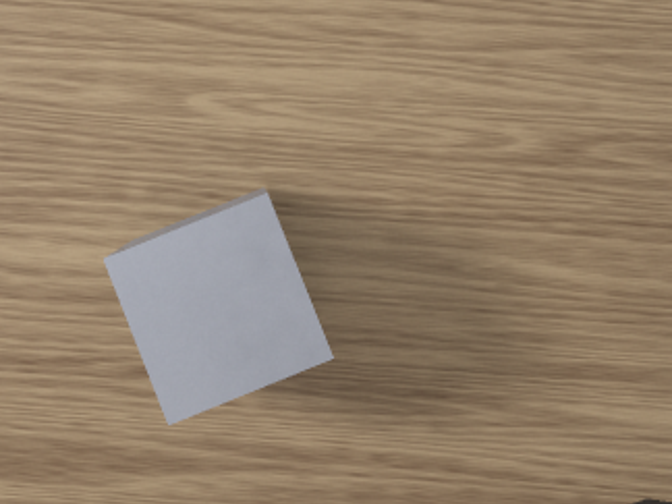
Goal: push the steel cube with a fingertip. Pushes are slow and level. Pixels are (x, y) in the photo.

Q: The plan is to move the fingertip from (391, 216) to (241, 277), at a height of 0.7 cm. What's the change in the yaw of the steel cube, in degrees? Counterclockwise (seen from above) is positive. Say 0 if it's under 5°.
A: 0

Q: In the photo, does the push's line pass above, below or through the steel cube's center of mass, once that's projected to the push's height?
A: Through it

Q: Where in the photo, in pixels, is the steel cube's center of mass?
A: (221, 292)

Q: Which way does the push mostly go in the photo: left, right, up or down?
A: left
